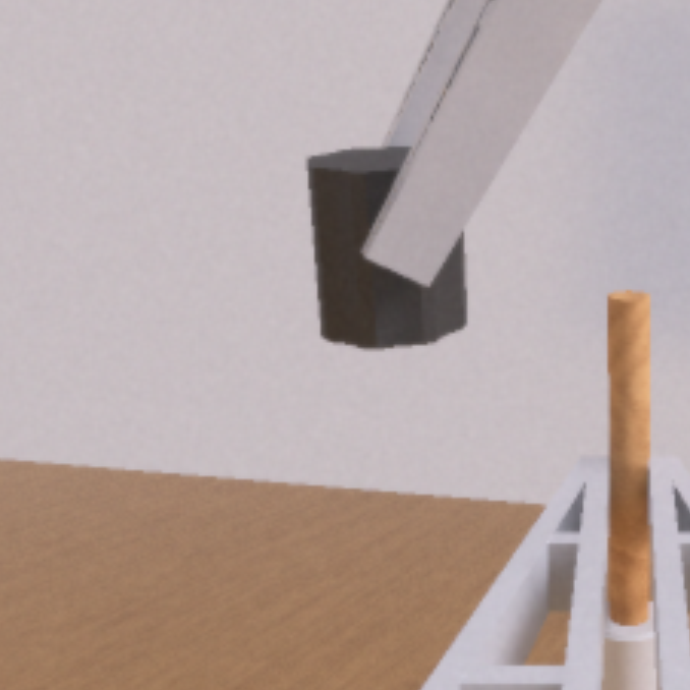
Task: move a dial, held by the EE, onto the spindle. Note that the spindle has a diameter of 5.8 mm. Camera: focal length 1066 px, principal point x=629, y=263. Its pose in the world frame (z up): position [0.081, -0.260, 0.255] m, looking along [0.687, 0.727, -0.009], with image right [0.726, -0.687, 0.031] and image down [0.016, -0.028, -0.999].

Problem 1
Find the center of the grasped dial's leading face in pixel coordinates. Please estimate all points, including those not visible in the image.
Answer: x=394, y=325
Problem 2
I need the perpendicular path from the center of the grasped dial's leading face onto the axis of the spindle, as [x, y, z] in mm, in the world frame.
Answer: [33.2, -5.5, 4.4]
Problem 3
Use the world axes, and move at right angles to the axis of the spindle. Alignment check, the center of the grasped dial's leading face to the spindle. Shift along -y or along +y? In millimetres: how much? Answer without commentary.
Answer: -y, 5.5 mm
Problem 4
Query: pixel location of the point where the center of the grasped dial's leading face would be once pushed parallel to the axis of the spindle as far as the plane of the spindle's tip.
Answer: x=394, y=331
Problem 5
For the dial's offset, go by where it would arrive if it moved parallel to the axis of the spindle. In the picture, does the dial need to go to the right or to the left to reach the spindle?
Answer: It needs to go to the right.
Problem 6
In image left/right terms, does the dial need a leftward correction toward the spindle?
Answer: No
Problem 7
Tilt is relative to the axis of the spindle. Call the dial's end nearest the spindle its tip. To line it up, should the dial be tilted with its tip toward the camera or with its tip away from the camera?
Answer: Tilt it 4° with its tip toward the camera.
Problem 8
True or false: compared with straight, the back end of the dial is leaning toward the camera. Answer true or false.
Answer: true
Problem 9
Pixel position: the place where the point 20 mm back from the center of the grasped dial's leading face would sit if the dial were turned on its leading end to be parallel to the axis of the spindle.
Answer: x=386, y=157
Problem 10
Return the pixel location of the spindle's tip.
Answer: x=629, y=295
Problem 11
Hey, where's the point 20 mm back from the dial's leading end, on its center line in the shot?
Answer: x=383, y=159
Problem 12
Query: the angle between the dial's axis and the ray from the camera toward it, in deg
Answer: 72°
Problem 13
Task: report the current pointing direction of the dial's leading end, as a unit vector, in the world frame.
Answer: [0.20, 0.16, -0.97]
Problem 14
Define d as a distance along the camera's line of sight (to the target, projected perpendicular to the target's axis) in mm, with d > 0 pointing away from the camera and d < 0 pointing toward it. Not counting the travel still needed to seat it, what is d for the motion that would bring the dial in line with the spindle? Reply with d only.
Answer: 16.1
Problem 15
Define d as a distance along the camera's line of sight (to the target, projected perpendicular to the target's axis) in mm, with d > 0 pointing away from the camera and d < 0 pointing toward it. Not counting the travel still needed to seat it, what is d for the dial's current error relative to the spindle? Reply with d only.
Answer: -16.1
